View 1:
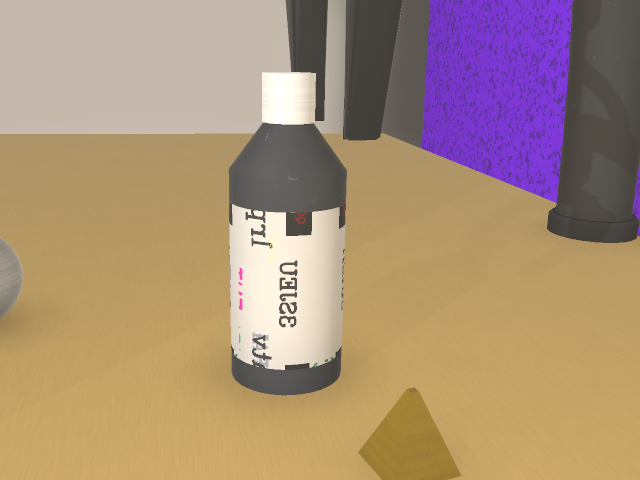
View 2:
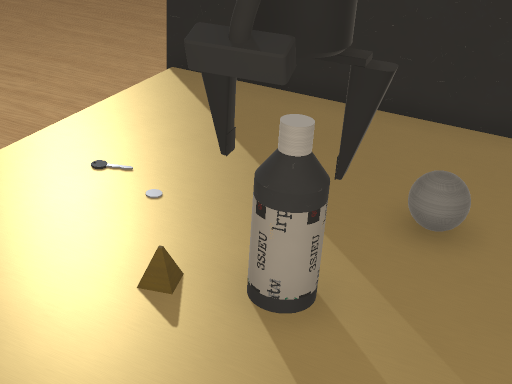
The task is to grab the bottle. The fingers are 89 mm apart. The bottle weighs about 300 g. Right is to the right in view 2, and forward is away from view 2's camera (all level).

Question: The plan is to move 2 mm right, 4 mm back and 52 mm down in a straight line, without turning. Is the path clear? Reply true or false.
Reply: true
